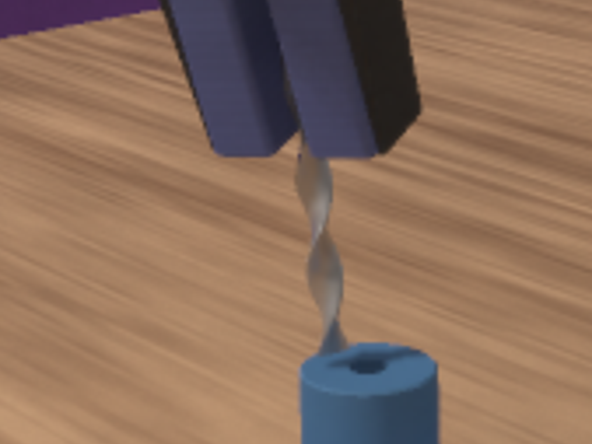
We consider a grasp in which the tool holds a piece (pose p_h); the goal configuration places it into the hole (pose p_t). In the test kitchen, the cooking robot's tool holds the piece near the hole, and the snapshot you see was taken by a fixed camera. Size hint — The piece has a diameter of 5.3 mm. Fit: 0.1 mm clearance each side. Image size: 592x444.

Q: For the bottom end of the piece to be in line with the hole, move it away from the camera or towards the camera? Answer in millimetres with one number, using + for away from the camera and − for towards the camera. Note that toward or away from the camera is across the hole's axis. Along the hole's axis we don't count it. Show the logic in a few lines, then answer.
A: Lower end at [333, 350], hole at [368, 366]
Gap along the axis ≈ 1.9 mm
Pushed straight in, it lands at [333, 363]
Its miss has a component of 3.9 px away from the camera
Scale that way ≈ 2.66 px/mm
Offset = 3.9 / 2.66 = 1.5 mm
Final answer: -1.5

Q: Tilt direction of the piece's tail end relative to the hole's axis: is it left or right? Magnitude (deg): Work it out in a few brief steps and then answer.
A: Lower end at [333, 350]
20 mm back along its center line: [317, 211]
If it were straight, that would be at [328, 212]
The difference has a component of 10.7 px left
At about 7.33 px/mm, that's 10.7 / 7.33 = 1.5 mm
Its tail end leans asin(1.5 / 20) = 4° that way, so its lower end points right
Final answer: Left, 4 deg

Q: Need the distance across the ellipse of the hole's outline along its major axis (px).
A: 39 px

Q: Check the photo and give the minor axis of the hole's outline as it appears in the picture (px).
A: 14 px

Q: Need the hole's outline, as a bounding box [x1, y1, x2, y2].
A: [348, 359, 387, 374]

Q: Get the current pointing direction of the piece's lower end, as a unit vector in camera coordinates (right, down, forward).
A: [0.11, 0.98, 0.16]
